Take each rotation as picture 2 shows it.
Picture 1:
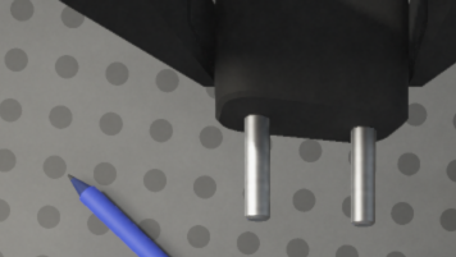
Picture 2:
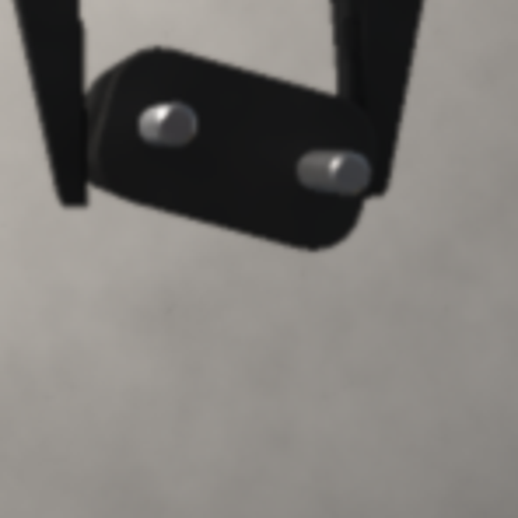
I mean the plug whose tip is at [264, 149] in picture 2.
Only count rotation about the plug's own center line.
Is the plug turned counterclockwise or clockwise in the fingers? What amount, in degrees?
Clockwise, 17°
